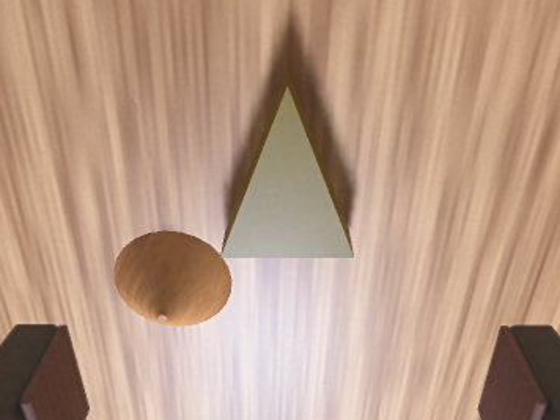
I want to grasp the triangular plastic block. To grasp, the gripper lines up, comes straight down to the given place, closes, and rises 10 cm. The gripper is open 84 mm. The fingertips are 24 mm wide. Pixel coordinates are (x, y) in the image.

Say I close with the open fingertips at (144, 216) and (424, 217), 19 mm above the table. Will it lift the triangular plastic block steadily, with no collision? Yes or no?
No
